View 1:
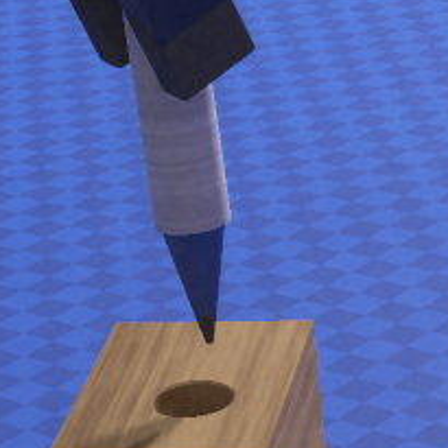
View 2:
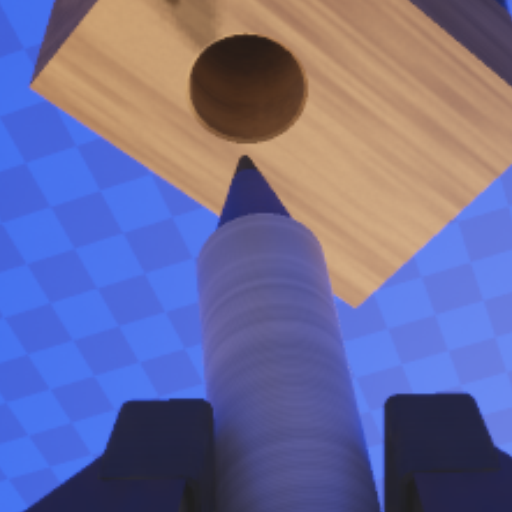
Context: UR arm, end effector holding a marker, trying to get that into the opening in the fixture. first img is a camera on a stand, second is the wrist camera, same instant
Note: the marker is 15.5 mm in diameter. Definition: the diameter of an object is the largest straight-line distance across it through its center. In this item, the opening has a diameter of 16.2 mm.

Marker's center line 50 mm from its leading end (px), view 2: [281, 404]
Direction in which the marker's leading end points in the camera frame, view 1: [0.14, 0.98, 0.16]

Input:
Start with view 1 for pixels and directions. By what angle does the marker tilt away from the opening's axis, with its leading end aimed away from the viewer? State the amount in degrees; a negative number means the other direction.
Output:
-3.9
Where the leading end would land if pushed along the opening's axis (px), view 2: [244, 121]
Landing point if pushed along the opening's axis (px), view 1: [215, 392]
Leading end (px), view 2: [244, 160]
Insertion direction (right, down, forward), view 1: [0.10, 0.97, 0.23]

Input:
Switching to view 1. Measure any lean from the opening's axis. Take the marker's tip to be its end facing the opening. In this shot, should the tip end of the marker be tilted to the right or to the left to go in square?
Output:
It should be tilted to the left.
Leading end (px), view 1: [209, 342]
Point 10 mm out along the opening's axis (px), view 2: [246, 124]

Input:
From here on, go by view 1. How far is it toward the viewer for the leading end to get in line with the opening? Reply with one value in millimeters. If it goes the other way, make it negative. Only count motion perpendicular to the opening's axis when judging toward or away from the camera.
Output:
1.9
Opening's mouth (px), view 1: [192, 398]
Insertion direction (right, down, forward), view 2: [-0.05, -0.61, 0.79]
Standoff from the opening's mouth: 10.7 mm
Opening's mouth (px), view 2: [246, 89]
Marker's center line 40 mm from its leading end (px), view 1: [182, 151]

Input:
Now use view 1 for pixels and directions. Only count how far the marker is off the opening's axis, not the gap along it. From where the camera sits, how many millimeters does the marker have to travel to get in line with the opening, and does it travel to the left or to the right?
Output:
4.6 mm, to the left

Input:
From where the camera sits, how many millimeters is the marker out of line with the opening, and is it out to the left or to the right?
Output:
4.6 mm, to the right
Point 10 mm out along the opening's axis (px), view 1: [187, 352]
